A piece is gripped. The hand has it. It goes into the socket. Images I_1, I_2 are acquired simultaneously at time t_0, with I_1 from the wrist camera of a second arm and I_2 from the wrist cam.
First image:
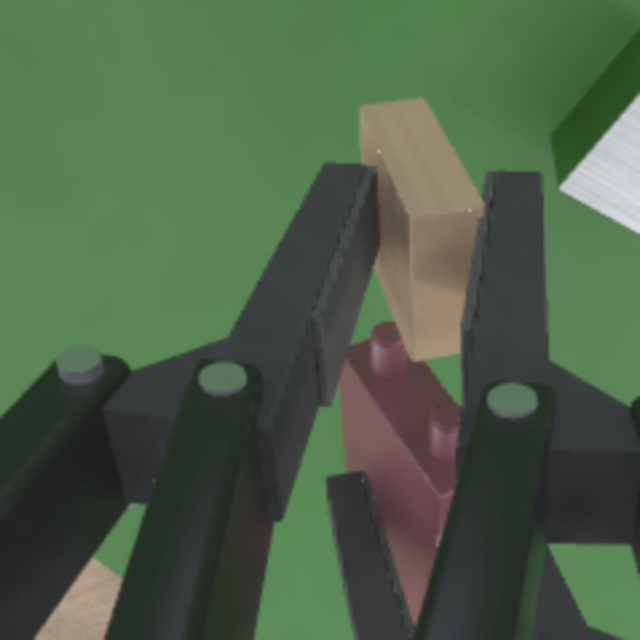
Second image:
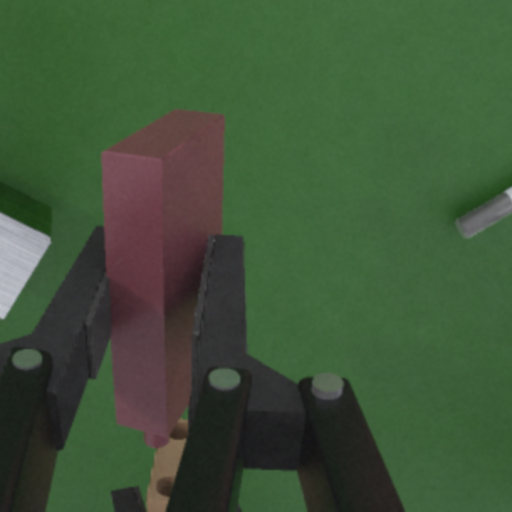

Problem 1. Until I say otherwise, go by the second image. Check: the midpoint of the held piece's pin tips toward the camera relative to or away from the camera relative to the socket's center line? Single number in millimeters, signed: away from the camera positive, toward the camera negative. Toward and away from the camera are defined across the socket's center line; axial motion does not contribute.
-0.1
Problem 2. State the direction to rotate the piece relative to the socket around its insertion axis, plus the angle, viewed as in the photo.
counterclockwise, 14.0°
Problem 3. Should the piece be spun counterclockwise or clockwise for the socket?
Counterclockwise
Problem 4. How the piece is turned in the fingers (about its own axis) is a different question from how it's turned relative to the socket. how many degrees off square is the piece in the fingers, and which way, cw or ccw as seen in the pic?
15.3° cw
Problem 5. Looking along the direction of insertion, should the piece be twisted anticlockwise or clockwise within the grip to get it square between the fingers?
anticlockwise
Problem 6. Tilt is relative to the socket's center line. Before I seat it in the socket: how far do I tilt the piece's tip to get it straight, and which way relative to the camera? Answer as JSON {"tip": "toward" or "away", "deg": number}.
{"tip": "away", "deg": 7.8}
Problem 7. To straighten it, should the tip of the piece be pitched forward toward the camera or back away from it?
The tip should be pitched back away from the camera.
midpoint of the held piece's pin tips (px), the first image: [418, 372]
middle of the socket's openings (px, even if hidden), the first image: [417, 293]
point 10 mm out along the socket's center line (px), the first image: [418, 344]
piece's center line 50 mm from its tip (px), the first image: [416, 536]
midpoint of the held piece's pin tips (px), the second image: [172, 417]
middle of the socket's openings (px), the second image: [173, 457]
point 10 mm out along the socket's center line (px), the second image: [172, 432]
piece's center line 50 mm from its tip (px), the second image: [169, 227]
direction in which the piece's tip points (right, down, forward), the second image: [-0.03, 0.97, 0.25]
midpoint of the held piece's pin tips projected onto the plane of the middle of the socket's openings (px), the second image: [173, 458]
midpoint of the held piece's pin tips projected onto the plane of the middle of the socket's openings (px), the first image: [417, 294]
